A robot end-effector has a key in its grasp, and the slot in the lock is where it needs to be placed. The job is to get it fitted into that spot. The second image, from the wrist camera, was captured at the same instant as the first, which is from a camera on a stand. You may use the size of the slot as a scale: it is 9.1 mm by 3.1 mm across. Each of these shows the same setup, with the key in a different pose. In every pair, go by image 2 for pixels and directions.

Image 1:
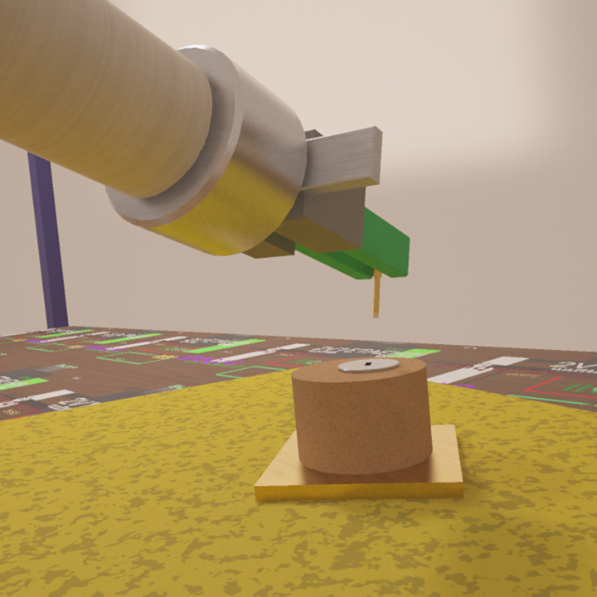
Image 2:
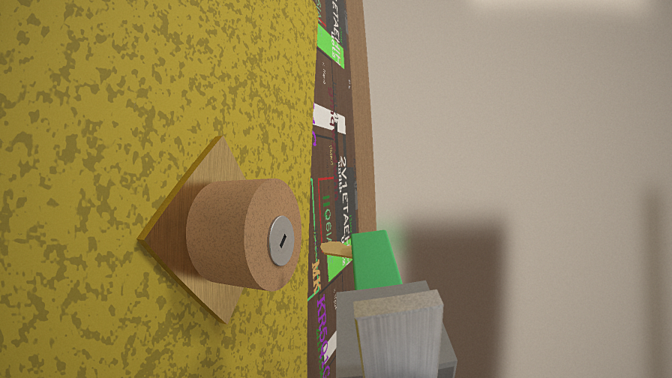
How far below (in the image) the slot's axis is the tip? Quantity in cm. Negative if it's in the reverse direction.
+0.2
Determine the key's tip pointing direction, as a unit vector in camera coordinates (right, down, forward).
[-0.96, -0.09, 0.28]

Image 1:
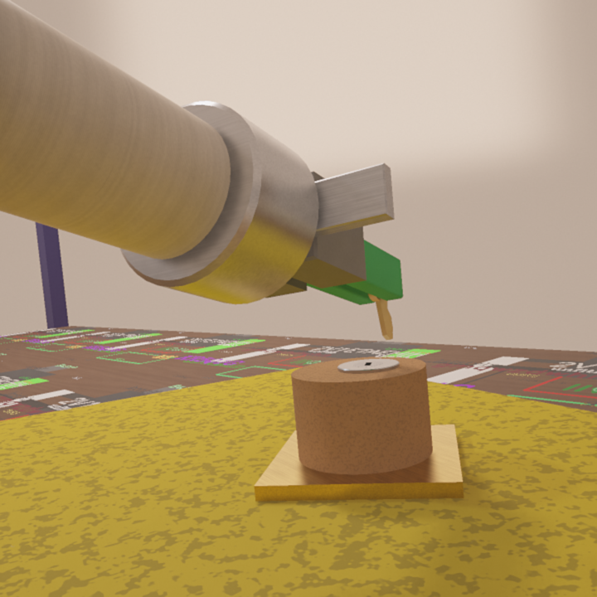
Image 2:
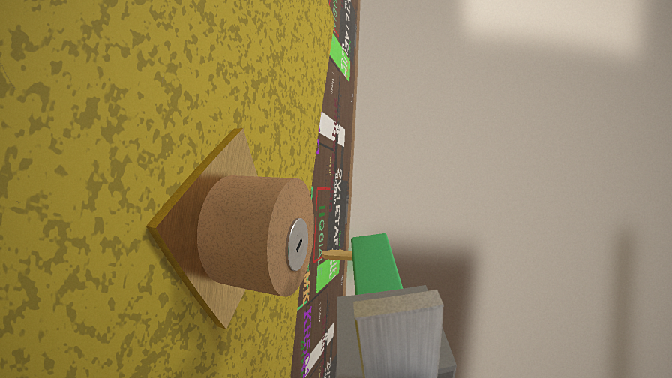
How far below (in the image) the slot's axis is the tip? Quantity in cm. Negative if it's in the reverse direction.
+0.3
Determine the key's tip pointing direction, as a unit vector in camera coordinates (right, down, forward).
[-0.94, 0.02, 0.34]

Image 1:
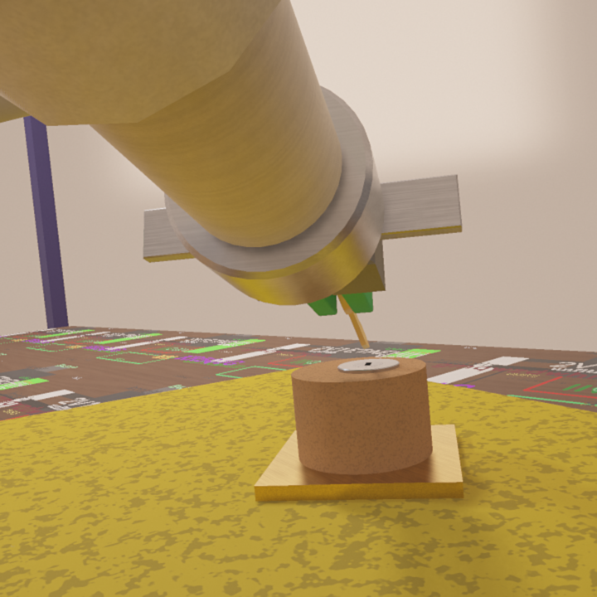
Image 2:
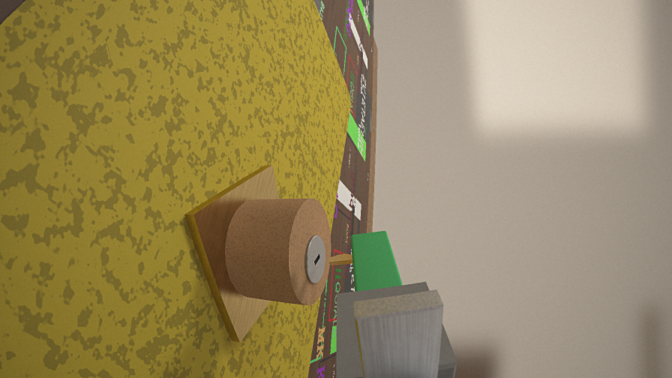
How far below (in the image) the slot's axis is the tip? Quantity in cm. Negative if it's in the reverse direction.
0.0
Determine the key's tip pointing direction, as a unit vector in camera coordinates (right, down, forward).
[-0.80, 0.21, 0.57]

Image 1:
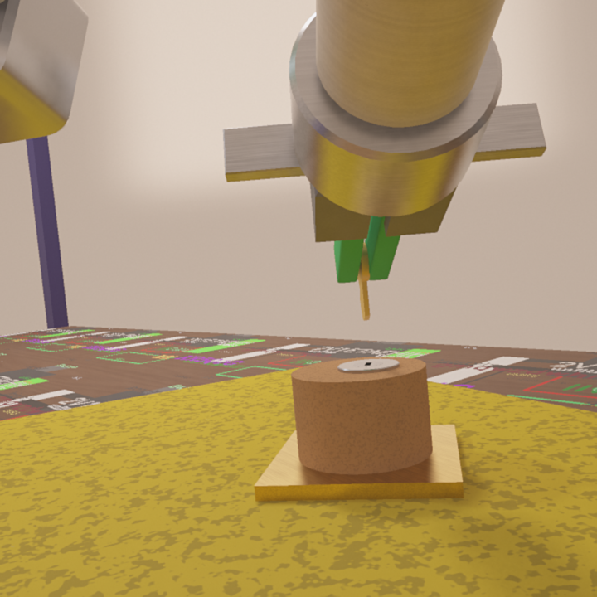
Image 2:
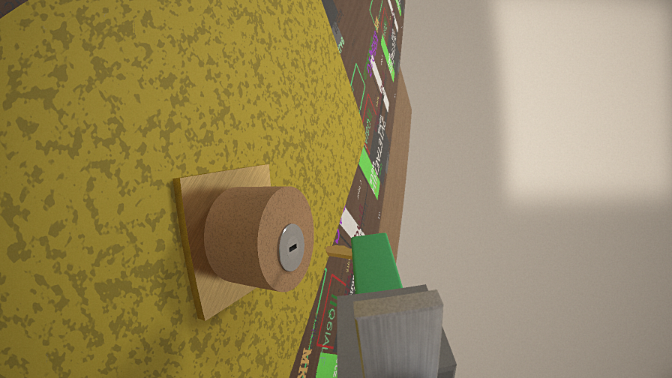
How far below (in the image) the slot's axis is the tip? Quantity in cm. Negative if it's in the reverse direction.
-0.1
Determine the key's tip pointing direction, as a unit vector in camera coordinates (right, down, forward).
[-0.85, -0.02, 0.53]

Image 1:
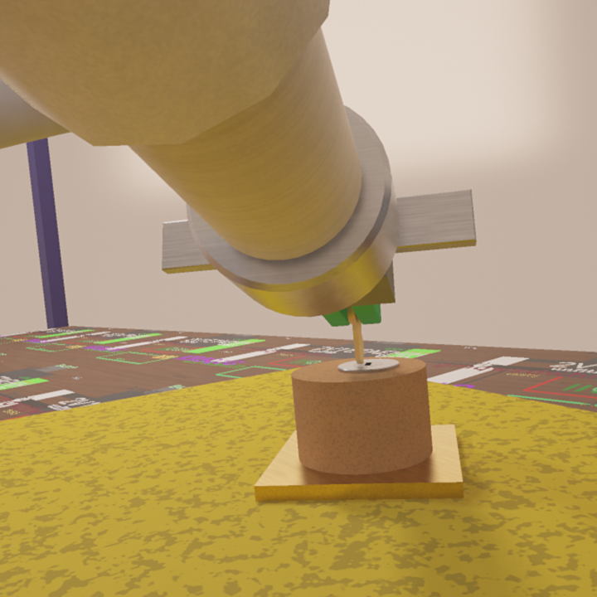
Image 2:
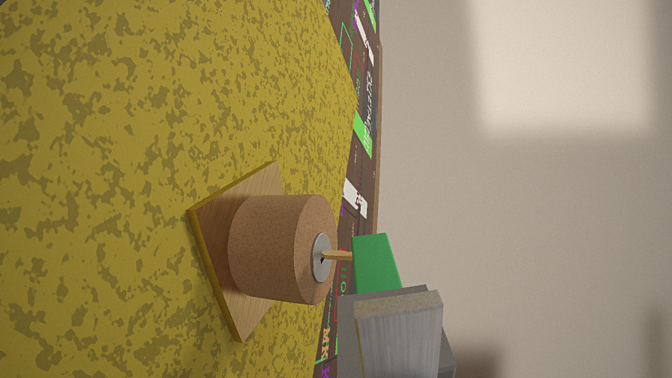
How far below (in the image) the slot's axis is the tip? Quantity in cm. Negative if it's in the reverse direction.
-0.2
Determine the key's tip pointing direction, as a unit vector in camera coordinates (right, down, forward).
[-0.94, 0.02, 0.34]
